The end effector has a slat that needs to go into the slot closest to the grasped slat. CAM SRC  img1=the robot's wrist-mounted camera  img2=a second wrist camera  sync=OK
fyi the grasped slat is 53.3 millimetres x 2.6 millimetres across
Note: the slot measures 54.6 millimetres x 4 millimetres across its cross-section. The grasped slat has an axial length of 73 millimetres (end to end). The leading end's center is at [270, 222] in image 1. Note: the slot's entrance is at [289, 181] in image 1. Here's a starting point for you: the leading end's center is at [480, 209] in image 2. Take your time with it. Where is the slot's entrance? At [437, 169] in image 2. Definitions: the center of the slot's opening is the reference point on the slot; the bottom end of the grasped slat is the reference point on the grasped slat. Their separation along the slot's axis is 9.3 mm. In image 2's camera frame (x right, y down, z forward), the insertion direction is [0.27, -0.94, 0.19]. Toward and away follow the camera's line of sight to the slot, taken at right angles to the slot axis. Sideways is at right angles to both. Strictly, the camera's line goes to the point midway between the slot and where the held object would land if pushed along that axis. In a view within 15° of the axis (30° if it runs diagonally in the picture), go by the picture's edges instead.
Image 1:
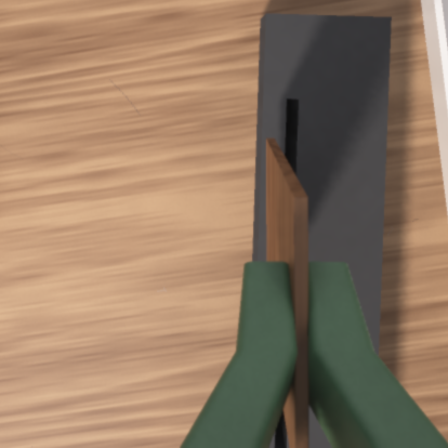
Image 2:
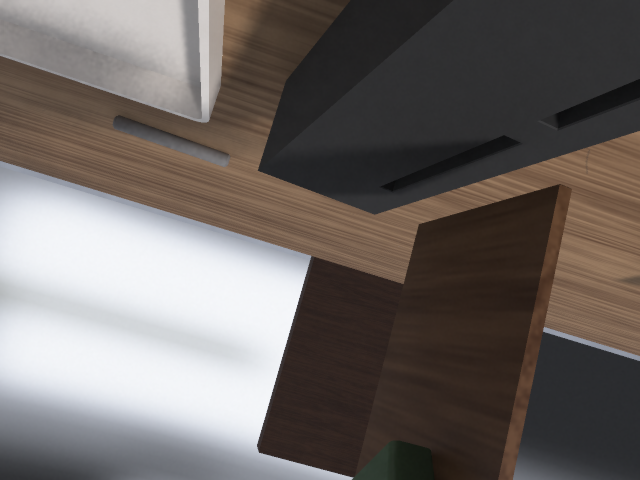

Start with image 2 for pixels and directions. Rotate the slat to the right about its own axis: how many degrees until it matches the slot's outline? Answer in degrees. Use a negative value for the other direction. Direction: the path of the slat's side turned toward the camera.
2

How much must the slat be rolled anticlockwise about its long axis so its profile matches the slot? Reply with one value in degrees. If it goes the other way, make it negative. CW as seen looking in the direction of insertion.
-2

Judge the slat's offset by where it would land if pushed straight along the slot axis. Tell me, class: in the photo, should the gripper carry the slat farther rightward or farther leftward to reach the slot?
It should carry it farther leftward.

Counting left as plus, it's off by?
-11.2 mm

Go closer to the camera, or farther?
Farther.

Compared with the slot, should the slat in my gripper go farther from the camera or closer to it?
It should go farther from the camera.
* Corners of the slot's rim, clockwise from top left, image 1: [286, 99], [298, 99], [293, 264], [281, 263]
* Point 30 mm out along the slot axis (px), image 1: [302, 206]
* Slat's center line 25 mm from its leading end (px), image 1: [277, 250]
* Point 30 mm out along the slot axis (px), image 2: [406, 292]
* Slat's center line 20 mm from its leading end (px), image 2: [459, 298]
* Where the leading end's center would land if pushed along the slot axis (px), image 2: [489, 170]
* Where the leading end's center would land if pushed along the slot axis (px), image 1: [268, 213]

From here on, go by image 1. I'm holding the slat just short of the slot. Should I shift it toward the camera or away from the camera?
I should shift it toward the camera.
